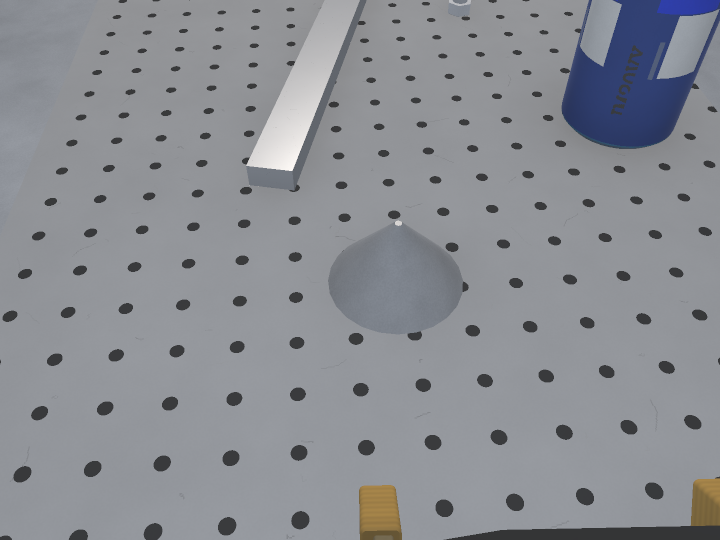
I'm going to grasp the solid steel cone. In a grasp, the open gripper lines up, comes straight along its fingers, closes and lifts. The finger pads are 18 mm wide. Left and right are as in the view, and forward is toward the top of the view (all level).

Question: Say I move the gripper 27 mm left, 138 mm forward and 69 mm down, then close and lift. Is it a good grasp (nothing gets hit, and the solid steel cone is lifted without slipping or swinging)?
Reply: No.

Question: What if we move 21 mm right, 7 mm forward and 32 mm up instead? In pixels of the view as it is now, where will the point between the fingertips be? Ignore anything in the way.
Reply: [675, 428]

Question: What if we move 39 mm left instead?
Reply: [369, 525]

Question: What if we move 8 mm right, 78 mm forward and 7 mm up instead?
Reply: [524, 256]
